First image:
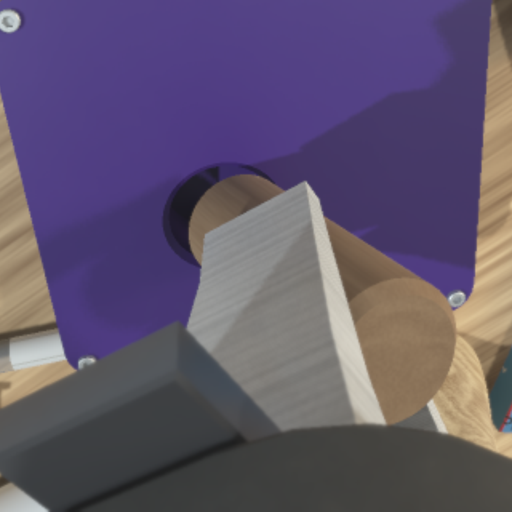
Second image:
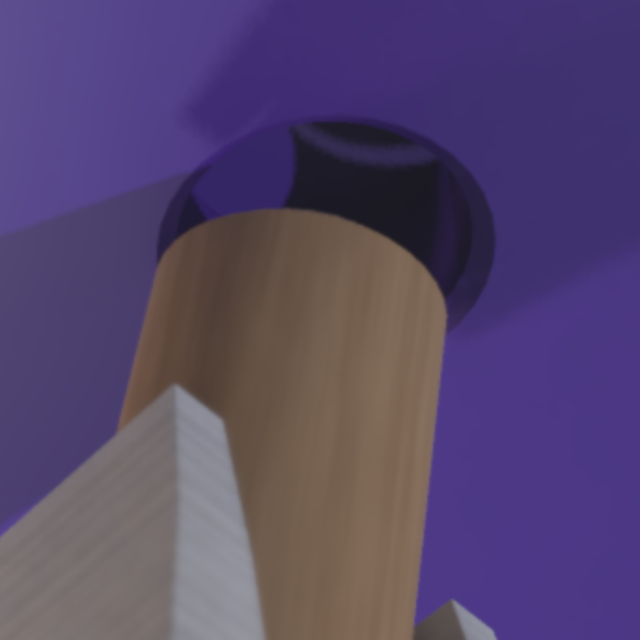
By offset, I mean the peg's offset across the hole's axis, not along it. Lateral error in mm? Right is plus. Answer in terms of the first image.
3 mm

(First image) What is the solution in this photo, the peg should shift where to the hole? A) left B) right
A

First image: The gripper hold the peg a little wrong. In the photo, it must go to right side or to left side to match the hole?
Left side

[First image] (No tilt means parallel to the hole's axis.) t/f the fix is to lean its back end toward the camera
false

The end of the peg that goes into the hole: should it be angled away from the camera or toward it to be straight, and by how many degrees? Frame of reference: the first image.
Toward the camera, 6°

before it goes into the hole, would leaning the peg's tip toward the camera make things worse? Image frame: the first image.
no

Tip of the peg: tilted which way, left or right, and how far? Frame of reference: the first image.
15° to the left

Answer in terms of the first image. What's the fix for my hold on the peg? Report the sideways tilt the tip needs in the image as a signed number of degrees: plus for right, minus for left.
15°
